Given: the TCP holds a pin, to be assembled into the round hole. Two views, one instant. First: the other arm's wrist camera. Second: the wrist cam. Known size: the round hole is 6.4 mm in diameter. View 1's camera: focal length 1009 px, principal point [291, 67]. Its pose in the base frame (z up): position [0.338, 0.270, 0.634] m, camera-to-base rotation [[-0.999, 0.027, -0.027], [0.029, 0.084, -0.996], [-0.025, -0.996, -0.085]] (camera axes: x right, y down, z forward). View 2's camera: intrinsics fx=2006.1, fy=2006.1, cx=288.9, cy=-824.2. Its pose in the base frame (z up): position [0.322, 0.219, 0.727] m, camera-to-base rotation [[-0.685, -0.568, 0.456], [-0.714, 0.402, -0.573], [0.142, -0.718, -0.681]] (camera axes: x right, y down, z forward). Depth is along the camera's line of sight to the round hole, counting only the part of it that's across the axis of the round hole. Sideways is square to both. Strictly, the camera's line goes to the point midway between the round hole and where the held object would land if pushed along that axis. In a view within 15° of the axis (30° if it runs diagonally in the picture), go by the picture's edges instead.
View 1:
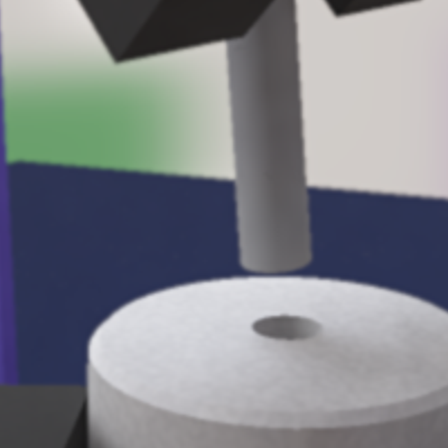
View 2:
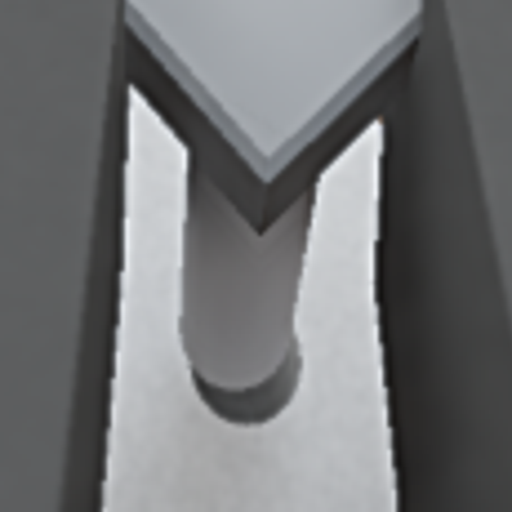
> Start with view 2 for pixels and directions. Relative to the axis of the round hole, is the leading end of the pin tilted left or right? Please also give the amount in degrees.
6 degrees right
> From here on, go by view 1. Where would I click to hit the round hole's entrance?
[287, 327]
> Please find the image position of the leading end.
[276, 259]
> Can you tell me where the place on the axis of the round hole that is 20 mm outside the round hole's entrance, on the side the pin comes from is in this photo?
[293, 102]
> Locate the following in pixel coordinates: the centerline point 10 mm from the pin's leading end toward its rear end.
[268, 147]
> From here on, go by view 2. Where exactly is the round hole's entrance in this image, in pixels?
[246, 360]
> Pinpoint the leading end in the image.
[235, 325]
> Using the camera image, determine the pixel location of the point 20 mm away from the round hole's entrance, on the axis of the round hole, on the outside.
[312, 250]
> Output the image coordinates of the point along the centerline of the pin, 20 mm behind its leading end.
[249, 199]
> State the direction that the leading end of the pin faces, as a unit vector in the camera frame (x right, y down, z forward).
[-0.05, 0.70, 0.71]
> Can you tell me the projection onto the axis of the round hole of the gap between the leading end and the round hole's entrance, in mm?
6.4
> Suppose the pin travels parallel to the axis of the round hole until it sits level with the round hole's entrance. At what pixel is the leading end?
[217, 357]
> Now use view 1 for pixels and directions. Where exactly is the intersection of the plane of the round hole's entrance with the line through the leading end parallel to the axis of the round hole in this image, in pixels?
[274, 331]
